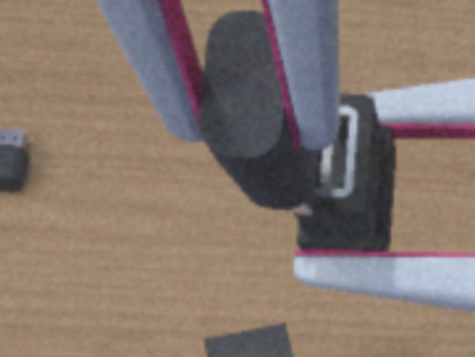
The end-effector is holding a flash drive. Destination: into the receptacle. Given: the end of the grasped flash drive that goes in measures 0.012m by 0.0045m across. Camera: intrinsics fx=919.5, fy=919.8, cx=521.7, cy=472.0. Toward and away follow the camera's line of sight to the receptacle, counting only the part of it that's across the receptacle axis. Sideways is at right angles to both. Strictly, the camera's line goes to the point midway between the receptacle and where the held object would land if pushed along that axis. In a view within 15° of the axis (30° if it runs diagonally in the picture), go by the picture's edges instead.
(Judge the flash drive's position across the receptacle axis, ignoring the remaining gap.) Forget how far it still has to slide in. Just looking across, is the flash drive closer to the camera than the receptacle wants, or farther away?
closer
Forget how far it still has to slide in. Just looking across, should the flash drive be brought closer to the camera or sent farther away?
farther away
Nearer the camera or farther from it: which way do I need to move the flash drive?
Farther from it.
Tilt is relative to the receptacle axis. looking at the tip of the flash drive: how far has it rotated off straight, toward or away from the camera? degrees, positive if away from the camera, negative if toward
+2°
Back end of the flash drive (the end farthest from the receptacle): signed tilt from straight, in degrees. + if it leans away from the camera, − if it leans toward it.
-2°
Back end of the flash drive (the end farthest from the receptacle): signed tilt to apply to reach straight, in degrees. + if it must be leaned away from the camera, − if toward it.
2°
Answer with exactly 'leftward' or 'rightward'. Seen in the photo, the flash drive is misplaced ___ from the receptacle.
leftward
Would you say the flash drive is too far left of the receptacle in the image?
Yes
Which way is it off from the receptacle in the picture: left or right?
Left
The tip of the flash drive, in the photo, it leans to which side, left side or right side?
right
